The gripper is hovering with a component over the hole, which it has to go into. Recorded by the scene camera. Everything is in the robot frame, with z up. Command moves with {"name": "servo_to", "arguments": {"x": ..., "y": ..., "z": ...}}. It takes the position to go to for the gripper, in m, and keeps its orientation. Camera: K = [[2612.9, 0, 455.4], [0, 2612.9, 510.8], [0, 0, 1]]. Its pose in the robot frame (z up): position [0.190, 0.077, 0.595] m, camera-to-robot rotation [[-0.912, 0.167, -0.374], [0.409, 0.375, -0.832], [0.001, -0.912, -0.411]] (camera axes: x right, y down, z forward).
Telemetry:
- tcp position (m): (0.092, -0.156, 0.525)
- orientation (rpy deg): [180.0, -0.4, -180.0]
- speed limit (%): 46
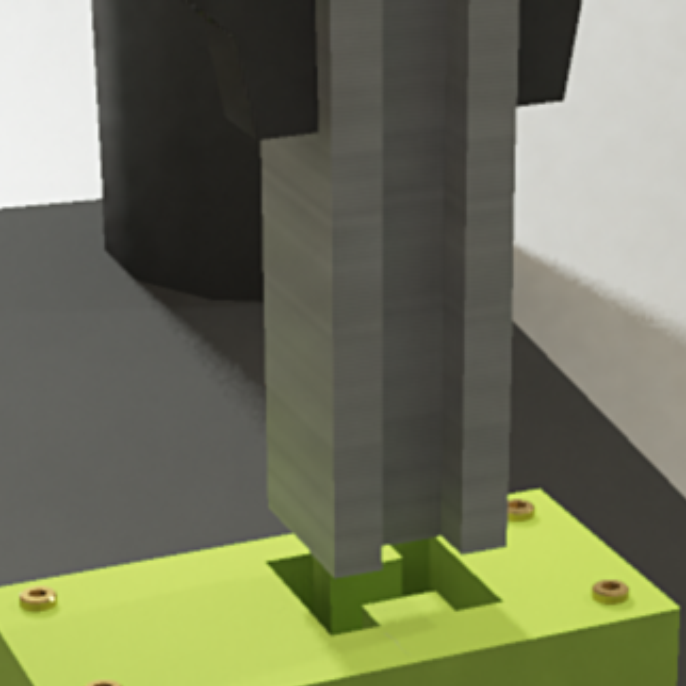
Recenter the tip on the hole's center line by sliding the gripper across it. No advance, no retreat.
{"name": "servo_to", "arguments": {"x": 0.092, "y": -0.158, "z": 0.525}}
